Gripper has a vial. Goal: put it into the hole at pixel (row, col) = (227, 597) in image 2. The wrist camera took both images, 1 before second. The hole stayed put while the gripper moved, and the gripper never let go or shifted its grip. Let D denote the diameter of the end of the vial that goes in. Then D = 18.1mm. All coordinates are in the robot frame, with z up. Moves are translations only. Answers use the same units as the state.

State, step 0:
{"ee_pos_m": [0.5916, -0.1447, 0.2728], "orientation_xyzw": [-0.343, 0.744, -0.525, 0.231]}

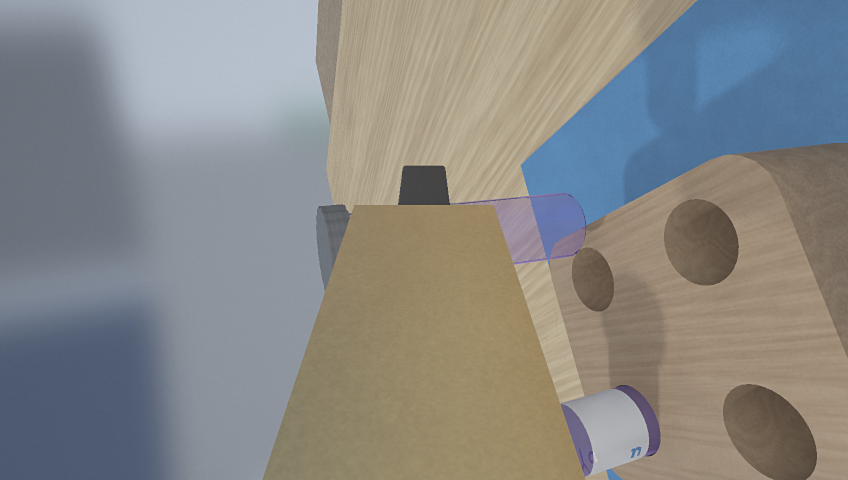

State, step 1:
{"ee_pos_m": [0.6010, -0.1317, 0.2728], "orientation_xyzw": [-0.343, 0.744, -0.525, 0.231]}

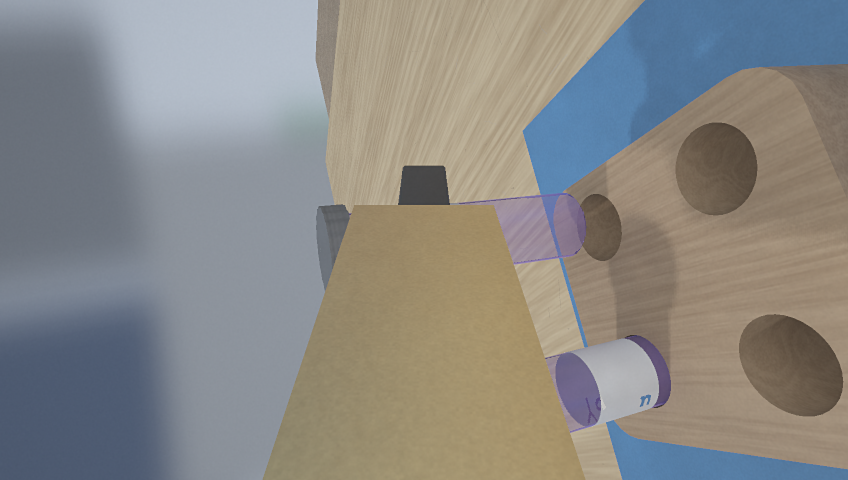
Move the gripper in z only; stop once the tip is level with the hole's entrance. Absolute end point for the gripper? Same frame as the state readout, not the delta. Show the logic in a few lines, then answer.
Now at [0.6010, -0.1317, 0.2728]
Move by [0.0000, 0.0000, -0.0067]
x: 0.6010 + 0.0000 = 0.6010
y: -0.1317 + 0.0000 = -0.1317
z: 0.2728 - 0.0067 = 0.2661
Final answer: [0.6010, -0.1317, 0.2661]

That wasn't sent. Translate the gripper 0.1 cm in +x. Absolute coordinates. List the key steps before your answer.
Now at [0.6010, -0.1317, 0.2728]
Move by [0.0010, 0.0000, 0.0000]
x: 0.6010 + 0.0010 = 0.6020
y: -0.1317 + 0.0000 = -0.1317
z: 0.2728 + 0.0000 = 0.2728
Final answer: [0.6020, -0.1317, 0.2728]

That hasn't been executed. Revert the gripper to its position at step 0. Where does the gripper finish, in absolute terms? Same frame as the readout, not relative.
[0.5916, -0.1447, 0.2728]
